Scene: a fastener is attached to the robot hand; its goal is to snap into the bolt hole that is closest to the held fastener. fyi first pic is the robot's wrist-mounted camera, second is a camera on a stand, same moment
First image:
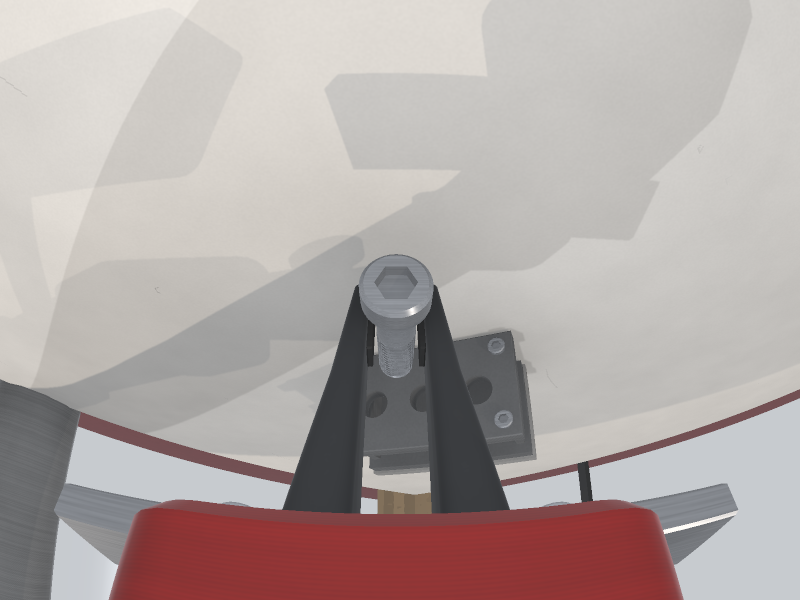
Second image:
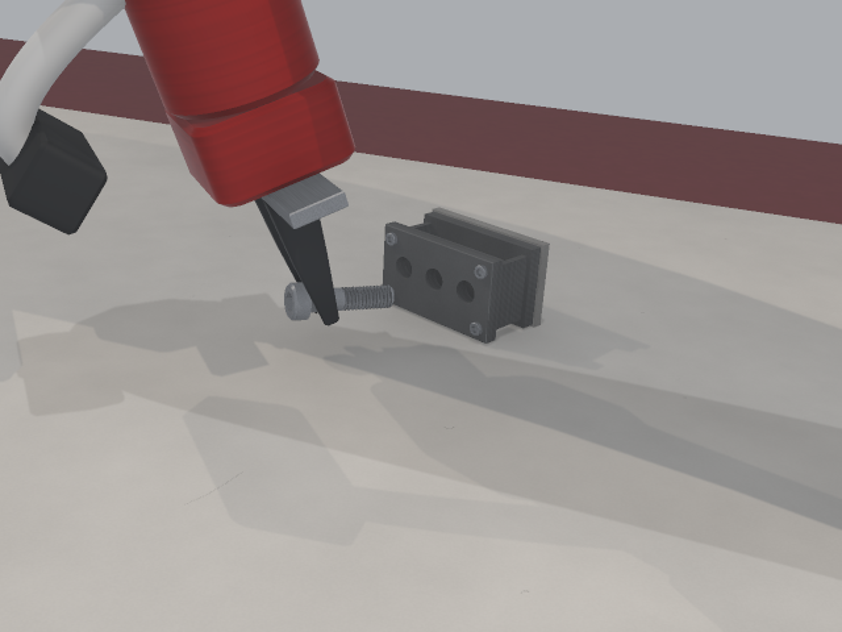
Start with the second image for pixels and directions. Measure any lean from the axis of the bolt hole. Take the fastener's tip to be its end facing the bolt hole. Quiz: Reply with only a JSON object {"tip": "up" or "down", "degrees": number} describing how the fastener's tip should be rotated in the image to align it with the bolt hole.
{"tip": "up", "degrees": 13.7}
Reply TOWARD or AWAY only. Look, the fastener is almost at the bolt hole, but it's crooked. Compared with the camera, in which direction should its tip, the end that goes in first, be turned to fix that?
AWAY
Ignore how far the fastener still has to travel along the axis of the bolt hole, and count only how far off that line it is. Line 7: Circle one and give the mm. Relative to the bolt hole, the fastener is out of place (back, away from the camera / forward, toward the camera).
Back, away from the camera, 1.1 mm
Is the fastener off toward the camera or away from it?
away
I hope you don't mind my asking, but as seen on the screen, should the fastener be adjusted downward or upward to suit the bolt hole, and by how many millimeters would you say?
Upward, 0.9 mm
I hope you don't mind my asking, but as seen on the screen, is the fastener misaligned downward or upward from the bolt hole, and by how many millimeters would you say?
Downward, 0.9 mm
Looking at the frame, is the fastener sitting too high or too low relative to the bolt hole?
Too low
